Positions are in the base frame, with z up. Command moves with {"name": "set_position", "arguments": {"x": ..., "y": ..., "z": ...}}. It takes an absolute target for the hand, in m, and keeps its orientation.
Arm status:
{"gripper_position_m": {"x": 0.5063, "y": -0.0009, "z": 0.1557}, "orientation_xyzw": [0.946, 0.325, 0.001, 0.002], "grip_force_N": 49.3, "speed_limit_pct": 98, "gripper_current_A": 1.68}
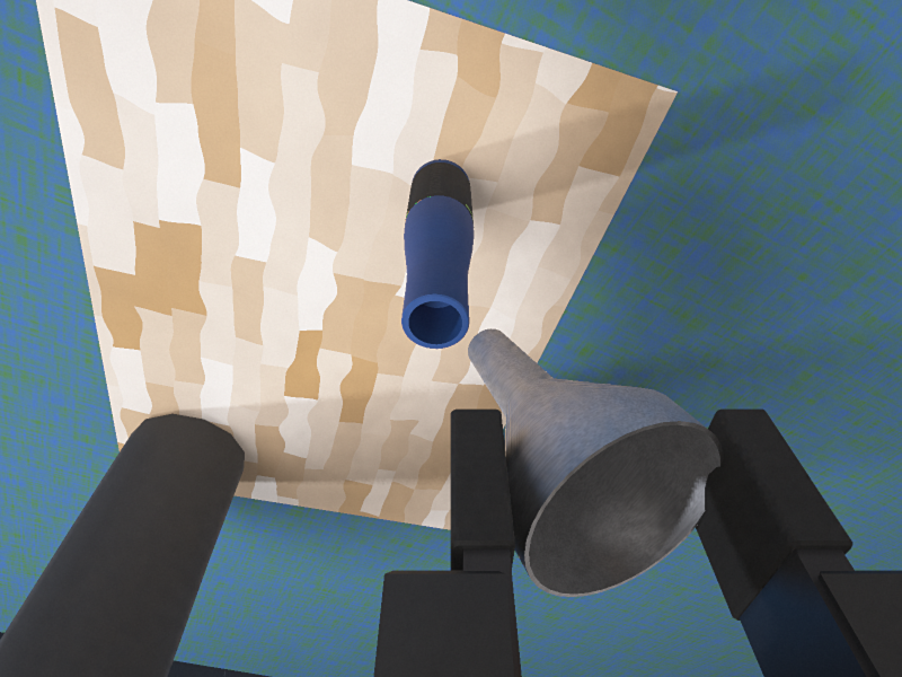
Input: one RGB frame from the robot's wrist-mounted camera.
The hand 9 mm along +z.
{"name": "set_position", "arguments": {"x": 0.5063, "y": -0.0009, "z": 0.1647}}
